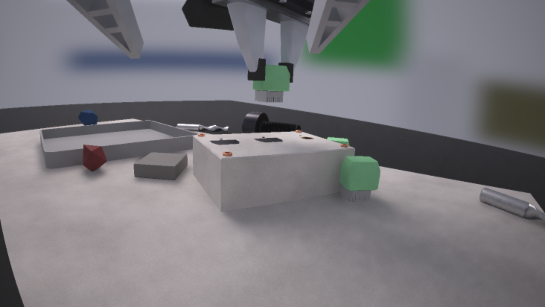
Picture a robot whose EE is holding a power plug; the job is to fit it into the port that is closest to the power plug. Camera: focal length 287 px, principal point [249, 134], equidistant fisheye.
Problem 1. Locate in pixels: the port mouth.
[269, 140]

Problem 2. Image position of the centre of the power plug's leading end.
[270, 101]

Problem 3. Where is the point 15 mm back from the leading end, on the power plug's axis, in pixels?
[271, 81]

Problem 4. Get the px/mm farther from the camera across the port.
0.3

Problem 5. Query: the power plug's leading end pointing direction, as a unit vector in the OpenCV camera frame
[-0.04, 0.98, 0.17]

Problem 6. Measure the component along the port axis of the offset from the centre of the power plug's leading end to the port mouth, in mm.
27.0

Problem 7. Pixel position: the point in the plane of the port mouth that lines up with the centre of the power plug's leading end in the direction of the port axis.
[268, 137]

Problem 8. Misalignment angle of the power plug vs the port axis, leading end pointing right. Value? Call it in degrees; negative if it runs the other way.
0

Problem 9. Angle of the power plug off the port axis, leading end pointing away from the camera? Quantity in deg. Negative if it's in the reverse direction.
0

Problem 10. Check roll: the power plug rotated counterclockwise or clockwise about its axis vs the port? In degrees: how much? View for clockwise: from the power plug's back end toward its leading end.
3° clockwise

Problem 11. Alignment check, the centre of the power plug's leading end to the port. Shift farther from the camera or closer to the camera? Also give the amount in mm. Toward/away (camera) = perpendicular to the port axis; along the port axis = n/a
Unclear from this view: somewhere between 12.0 mm closer and 4.0 mm farther. A closer look or another angle would help.

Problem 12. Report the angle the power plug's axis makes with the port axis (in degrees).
0
